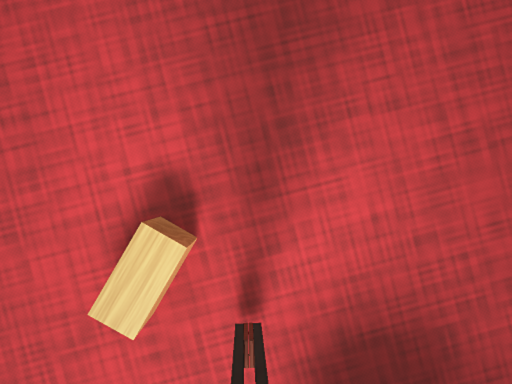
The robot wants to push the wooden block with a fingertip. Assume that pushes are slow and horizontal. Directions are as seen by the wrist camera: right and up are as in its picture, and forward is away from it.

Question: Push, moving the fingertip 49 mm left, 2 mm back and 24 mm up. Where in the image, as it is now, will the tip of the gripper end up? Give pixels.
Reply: [141, 283]

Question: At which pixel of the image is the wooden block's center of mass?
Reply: [148, 272]

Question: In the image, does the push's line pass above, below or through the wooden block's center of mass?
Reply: Below it

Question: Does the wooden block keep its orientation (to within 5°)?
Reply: No.
